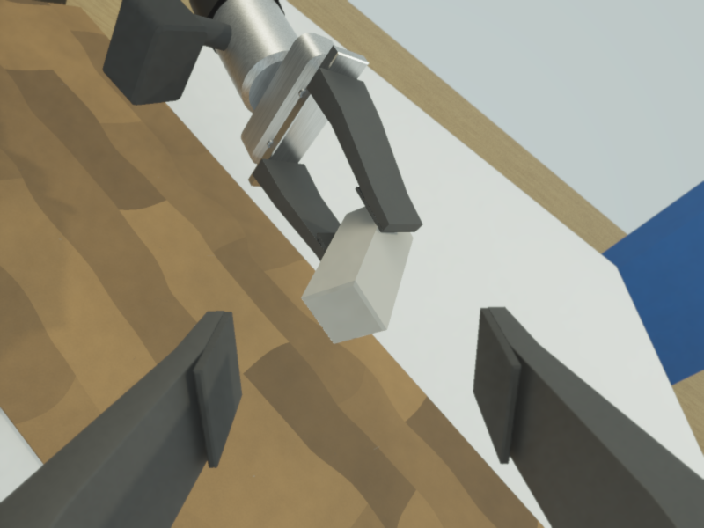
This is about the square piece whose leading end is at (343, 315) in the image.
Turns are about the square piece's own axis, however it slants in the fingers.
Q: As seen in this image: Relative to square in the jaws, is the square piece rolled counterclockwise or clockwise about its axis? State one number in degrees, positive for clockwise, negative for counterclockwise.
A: +24
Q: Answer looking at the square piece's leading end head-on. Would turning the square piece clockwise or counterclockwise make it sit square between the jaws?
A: Counterclockwise
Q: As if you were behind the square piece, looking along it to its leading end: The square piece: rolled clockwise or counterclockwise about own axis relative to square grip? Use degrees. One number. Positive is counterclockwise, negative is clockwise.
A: +24
